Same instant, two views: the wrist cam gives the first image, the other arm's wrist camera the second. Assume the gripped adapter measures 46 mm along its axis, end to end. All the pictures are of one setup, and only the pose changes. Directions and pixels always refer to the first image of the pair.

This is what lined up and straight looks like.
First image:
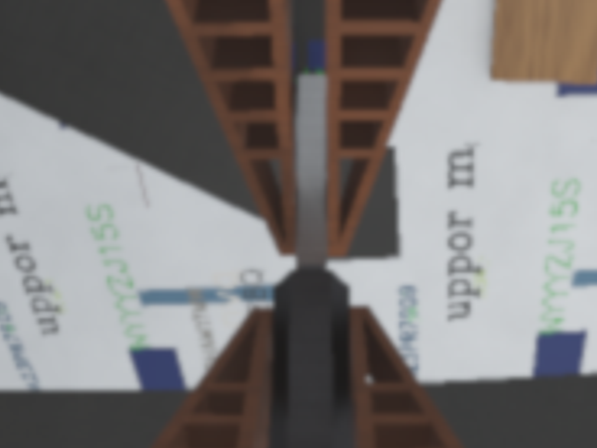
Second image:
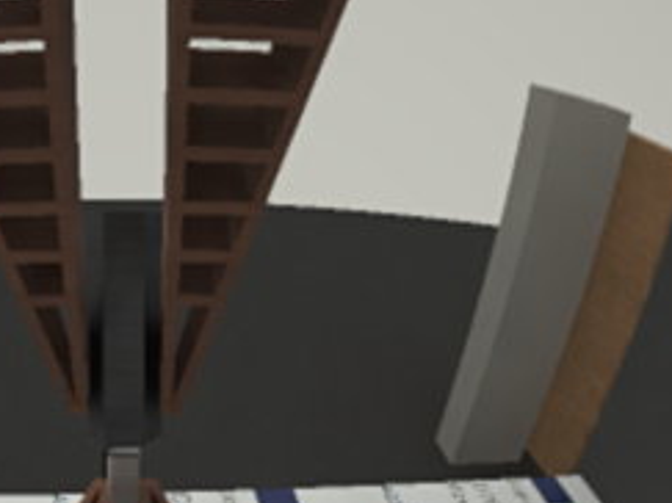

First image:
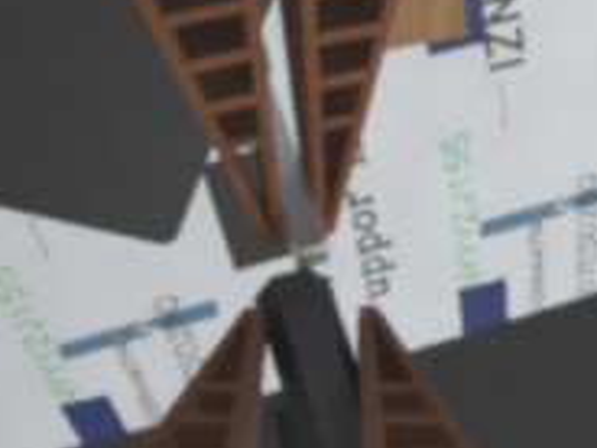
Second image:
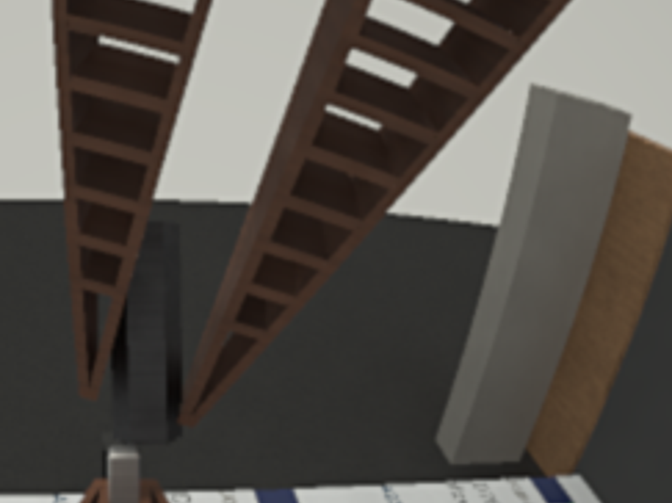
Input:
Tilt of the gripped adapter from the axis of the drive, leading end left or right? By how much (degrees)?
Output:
Left, 1°
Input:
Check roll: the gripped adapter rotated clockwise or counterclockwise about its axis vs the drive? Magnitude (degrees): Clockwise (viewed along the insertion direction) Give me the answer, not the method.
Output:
0°
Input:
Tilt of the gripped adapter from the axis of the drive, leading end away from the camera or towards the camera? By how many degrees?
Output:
Towards, 2°
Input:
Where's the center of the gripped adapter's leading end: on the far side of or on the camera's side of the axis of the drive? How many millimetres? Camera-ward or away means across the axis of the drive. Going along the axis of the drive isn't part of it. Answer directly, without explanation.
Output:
Far side, 6.4 mm
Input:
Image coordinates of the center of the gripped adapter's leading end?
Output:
(290, 286)

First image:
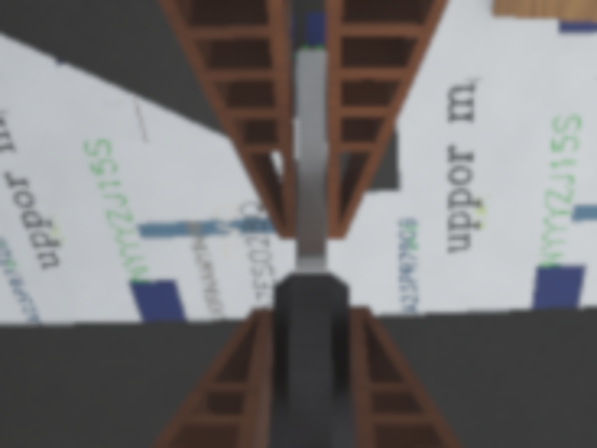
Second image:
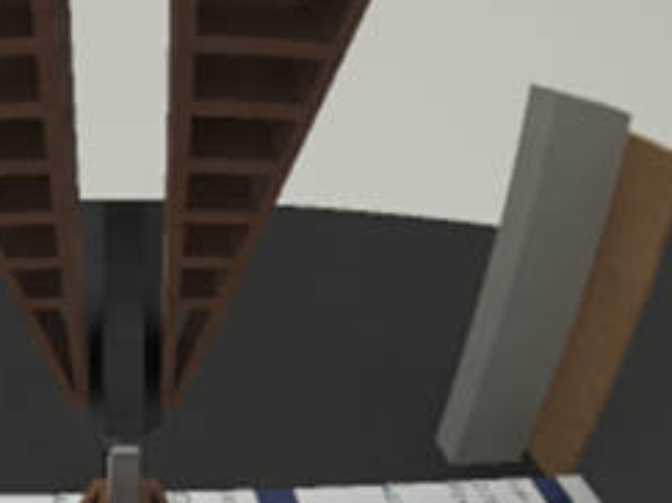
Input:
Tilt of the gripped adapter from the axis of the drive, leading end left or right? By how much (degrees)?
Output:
0°
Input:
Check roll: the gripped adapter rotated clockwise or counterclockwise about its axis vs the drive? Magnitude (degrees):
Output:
0°
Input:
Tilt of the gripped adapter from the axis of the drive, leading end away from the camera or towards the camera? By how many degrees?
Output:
0°
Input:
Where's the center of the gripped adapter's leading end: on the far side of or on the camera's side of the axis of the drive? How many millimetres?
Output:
0.0 mm
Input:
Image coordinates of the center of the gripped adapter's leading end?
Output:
(311, 284)

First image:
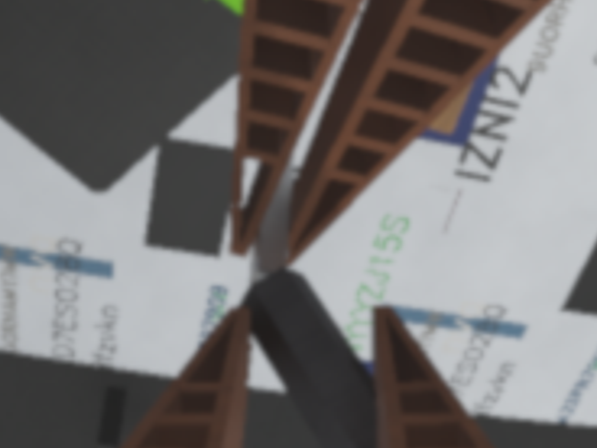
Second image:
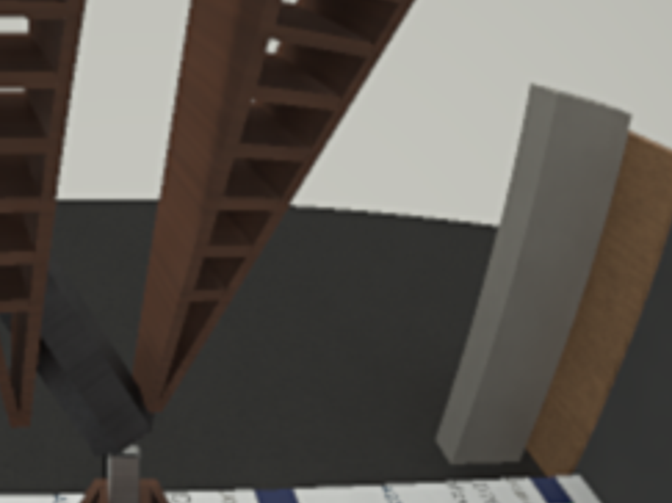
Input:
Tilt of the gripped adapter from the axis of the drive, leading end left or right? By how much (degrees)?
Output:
Left, 32°
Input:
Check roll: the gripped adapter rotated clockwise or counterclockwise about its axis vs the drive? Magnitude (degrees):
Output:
Counterclockwise, 20°
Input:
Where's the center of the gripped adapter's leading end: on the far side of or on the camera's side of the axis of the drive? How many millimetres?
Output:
Camera's side, 3.3 mm
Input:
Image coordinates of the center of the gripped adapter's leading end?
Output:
(269, 290)

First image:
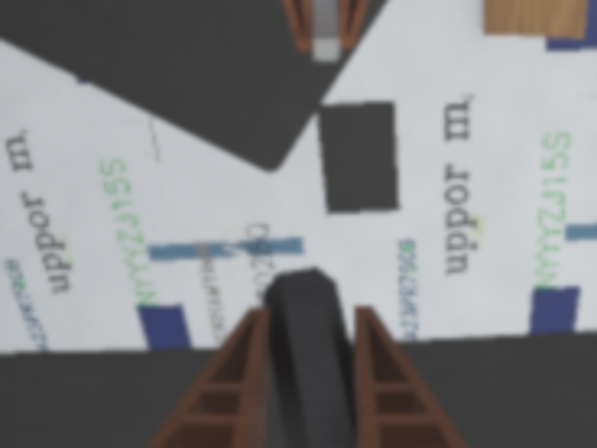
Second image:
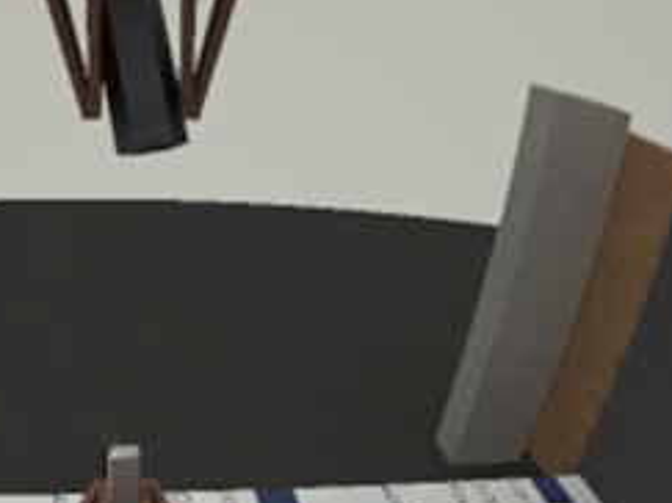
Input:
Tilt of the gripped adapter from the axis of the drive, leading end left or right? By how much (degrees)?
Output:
Left, 10°
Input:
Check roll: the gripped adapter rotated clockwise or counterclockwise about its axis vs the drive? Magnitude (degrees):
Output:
0°
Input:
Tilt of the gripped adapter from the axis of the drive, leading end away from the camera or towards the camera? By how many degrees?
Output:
0°
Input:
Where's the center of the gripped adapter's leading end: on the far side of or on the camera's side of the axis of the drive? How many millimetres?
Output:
Far side, 4.9 mm
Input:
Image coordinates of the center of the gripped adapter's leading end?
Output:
(298, 286)

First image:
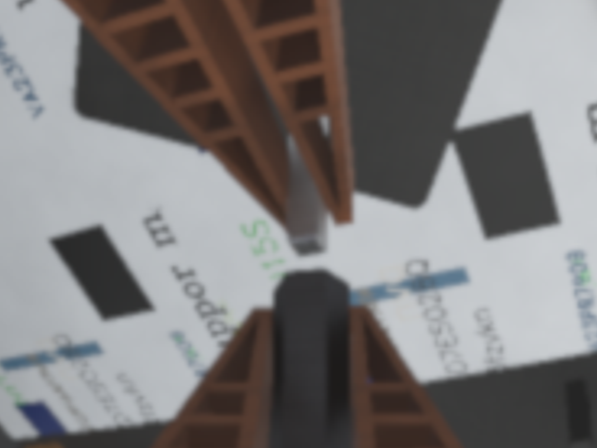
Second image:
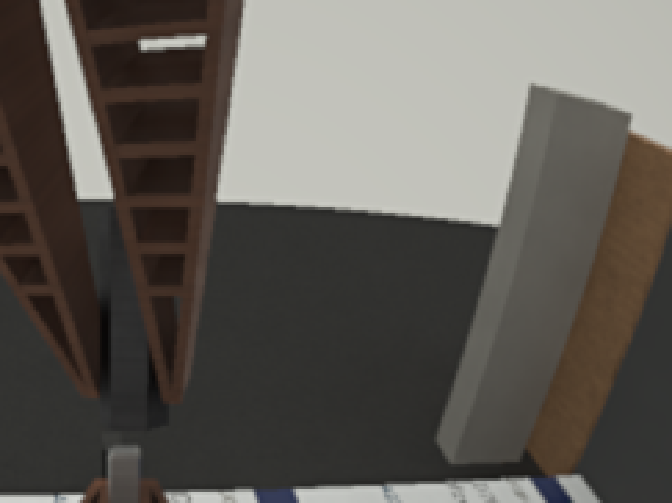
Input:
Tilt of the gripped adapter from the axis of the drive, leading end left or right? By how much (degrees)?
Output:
0°
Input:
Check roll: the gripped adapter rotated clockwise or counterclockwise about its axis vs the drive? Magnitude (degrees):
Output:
Clockwise, 9°
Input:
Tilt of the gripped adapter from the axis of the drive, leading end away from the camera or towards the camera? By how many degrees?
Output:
0°
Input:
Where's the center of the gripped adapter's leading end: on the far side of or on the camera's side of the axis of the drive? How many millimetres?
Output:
Far side, 7.8 mm
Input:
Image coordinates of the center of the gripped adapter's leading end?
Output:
(311, 285)
